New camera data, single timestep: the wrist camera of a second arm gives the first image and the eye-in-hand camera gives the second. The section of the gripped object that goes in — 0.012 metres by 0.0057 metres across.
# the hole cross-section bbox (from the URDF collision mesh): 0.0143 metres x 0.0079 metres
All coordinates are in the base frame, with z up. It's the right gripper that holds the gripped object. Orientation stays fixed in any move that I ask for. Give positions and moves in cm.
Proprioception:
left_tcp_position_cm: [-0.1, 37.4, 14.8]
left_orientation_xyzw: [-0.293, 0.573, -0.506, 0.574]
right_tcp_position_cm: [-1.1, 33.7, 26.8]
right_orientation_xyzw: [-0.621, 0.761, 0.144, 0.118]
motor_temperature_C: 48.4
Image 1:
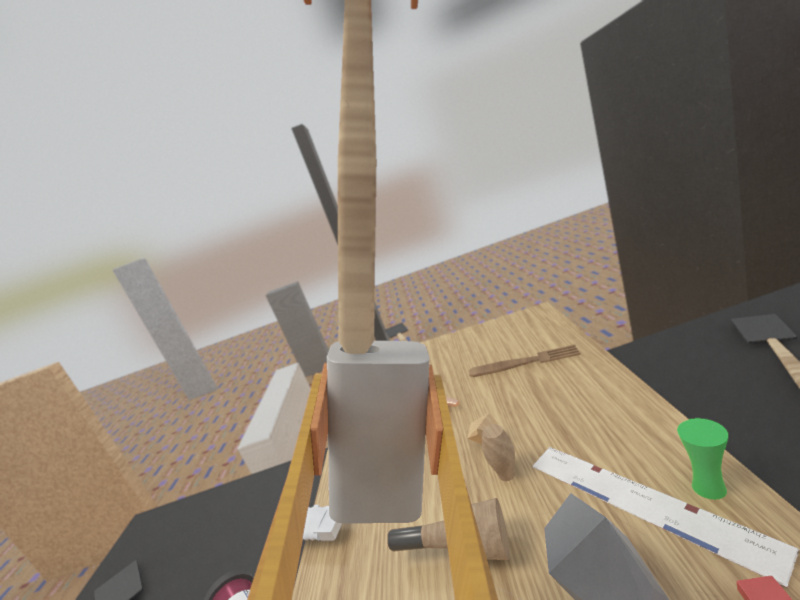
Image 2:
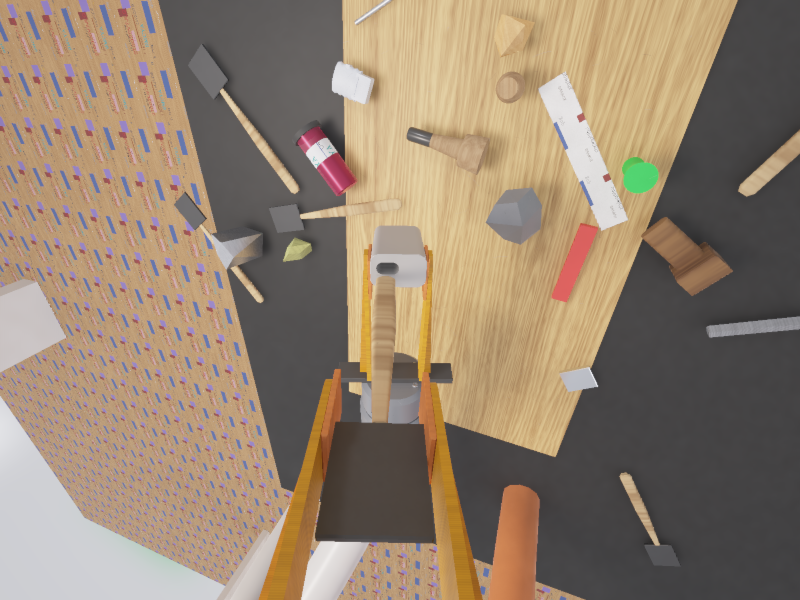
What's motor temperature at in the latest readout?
48.4 C
